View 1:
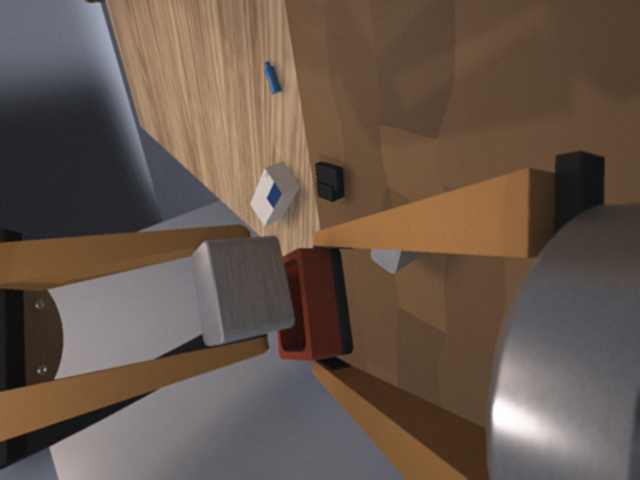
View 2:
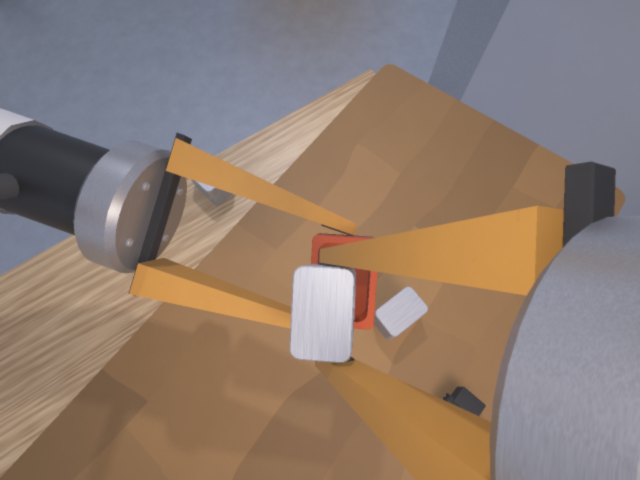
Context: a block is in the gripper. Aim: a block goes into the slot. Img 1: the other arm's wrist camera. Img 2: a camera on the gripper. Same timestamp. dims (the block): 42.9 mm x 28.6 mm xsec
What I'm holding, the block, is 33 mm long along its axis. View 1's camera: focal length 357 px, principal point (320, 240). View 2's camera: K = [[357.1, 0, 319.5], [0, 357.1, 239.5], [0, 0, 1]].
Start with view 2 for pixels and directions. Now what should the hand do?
Swing the block's rear end 3° to the right and 6° toward the bottom of the picture, pivoting on its leading end. Shift the block 8 mm to the right and 10 mm toward the top of the picture. Then guide it straight in.

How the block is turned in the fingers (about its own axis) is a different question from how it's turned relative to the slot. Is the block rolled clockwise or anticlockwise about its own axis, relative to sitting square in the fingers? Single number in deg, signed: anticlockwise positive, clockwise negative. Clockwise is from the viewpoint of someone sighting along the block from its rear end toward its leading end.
0
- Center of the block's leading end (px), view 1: (274, 283)
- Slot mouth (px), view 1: (288, 306)
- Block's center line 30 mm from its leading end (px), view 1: (212, 293)
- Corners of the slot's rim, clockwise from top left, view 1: (273, 268), (297, 256), (307, 352), (281, 351)
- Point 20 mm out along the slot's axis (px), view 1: (250, 309)
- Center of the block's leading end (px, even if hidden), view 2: (328, 304)
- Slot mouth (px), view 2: (342, 282)
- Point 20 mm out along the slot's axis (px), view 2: (342, 289)
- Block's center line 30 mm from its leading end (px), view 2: (322, 312)
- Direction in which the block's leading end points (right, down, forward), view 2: [0.12, 0.04, 0.99]
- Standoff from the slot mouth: 10 mm
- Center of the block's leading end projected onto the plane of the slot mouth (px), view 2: (329, 300)
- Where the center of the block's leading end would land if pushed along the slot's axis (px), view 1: (292, 282)

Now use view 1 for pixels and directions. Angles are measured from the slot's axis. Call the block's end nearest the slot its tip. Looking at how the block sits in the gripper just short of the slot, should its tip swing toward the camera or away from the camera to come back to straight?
Its tip should swing 4° toward the camera.
